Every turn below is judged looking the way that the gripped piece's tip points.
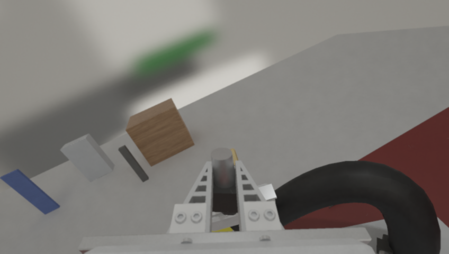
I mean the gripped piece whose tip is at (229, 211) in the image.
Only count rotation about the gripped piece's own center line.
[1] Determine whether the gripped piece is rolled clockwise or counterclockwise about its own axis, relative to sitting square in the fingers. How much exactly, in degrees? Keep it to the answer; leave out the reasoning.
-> 7° clockwise

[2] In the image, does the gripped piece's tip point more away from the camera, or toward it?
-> away
